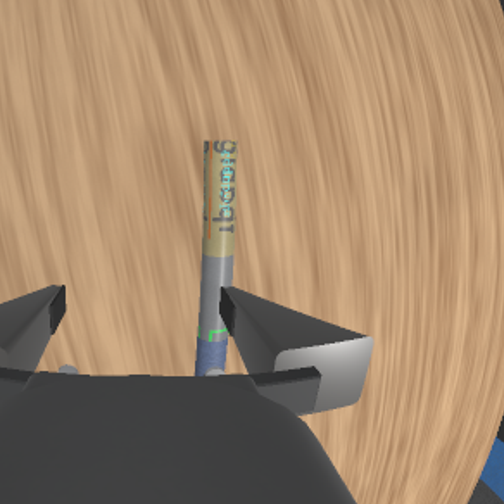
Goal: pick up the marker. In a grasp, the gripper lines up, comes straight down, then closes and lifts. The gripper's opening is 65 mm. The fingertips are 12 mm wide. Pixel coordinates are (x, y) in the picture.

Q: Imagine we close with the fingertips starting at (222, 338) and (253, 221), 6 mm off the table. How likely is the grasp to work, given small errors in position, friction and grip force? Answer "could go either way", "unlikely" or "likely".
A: unlikely
